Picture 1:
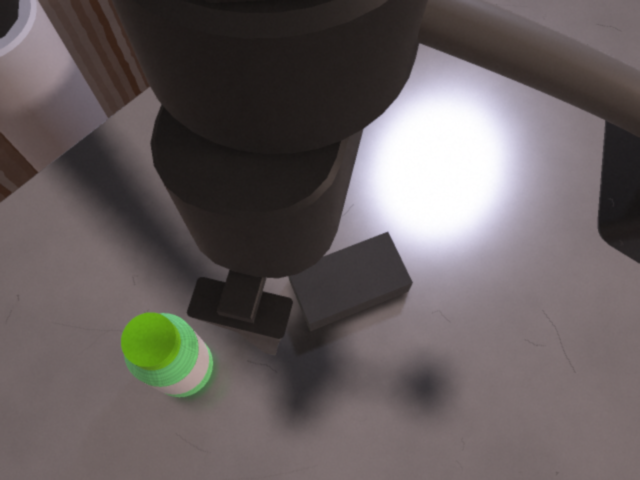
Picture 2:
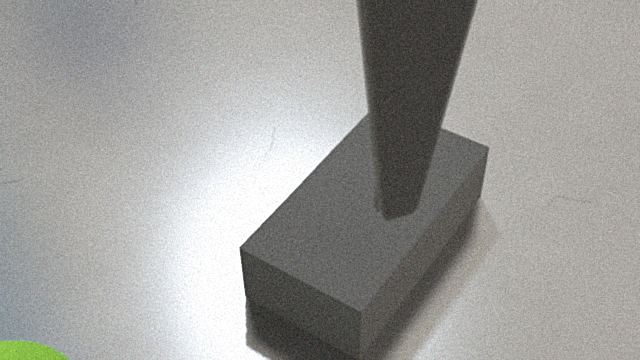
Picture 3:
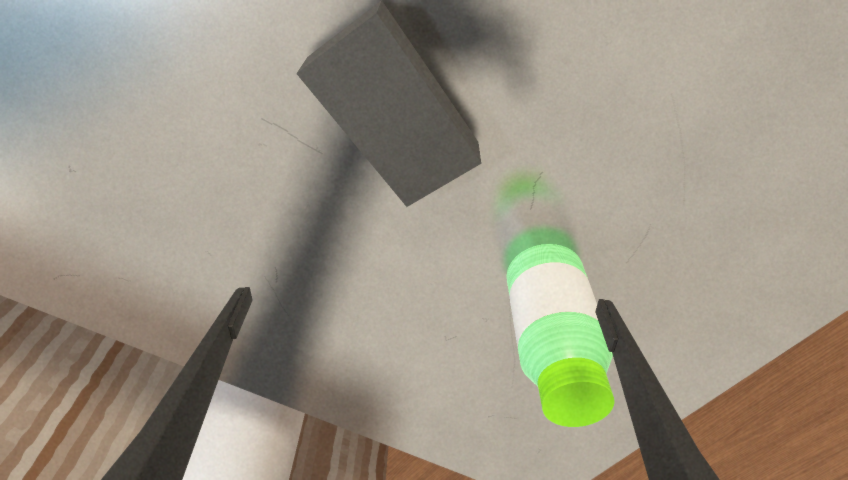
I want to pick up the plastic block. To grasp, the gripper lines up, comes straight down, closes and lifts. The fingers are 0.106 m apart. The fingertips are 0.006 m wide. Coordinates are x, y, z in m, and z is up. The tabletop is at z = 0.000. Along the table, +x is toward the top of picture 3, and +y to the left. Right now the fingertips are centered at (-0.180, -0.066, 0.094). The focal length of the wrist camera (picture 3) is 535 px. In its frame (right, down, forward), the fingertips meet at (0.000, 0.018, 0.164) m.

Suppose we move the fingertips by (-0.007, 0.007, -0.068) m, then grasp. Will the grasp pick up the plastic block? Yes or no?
No
